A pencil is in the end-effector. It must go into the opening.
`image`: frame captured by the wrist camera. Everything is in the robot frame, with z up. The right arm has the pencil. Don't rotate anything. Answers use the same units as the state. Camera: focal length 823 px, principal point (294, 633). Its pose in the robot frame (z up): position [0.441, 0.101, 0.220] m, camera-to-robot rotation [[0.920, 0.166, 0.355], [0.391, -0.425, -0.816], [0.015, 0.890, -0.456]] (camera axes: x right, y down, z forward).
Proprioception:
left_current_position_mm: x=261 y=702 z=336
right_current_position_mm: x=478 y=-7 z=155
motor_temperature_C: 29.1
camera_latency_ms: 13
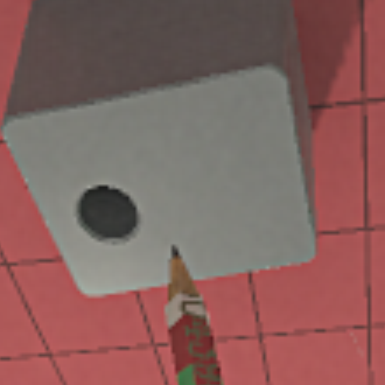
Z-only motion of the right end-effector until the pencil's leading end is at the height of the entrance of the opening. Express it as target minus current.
x=0 y=0 z=-19

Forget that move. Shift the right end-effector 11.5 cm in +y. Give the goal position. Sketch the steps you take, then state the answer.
Now at x=478 y=-7 z=155
Move by x=0 y=115 z=0
x: 478 + 0 = 478
y: -7 + 115 = 108
z: 155 + 0 = 155
Answer: x=478 y=108 z=155
